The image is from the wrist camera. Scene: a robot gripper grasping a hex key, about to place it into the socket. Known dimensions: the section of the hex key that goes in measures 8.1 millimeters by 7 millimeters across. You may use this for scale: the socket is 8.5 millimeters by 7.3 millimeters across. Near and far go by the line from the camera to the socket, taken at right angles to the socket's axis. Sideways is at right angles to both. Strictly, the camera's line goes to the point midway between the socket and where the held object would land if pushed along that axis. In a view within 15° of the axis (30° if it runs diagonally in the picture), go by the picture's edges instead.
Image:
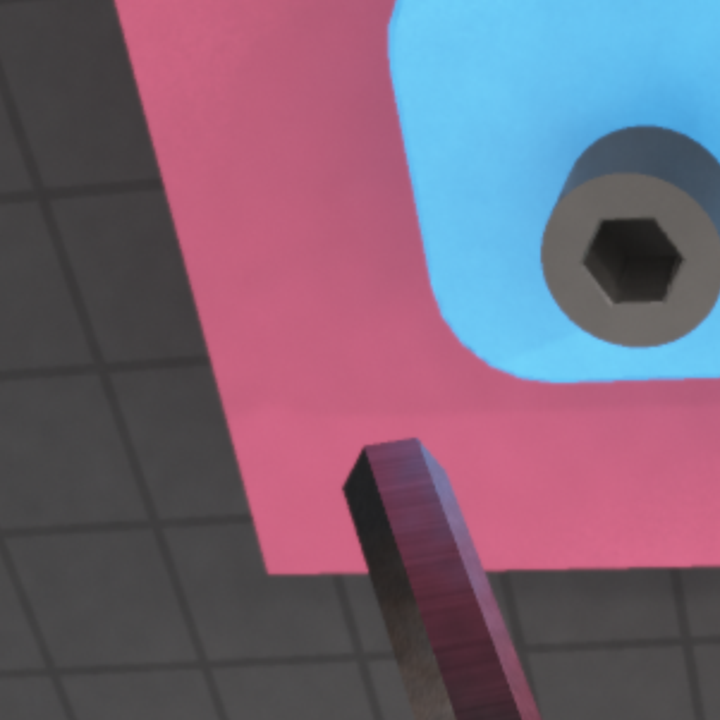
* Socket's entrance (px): (632, 262)
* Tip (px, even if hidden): (393, 475)
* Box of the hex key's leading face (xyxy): [350, 440, 435, 510]
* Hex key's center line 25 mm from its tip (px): (464, 680)
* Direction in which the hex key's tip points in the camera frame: [-0.31, -0.65, 0.70]
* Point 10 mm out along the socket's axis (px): (614, 315)
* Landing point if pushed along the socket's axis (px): (456, 344)

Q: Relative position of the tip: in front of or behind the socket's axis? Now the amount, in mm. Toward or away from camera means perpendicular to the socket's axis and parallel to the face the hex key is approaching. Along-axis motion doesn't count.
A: Behind, 13.8 mm

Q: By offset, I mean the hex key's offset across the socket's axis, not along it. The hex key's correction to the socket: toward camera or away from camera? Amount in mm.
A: Toward camera, 13.8 mm.

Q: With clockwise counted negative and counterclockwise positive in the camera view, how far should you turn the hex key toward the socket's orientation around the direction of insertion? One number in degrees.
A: +6.1°

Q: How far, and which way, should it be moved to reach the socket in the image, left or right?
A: 10.9 mm right

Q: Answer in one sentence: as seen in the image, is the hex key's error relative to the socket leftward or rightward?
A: Its error is leftward.

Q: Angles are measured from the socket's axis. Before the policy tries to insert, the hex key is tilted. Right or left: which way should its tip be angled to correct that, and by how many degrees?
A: Right, 24.6 degrees

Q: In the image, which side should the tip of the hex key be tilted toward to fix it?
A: Right
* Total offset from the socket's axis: 17.6 mm
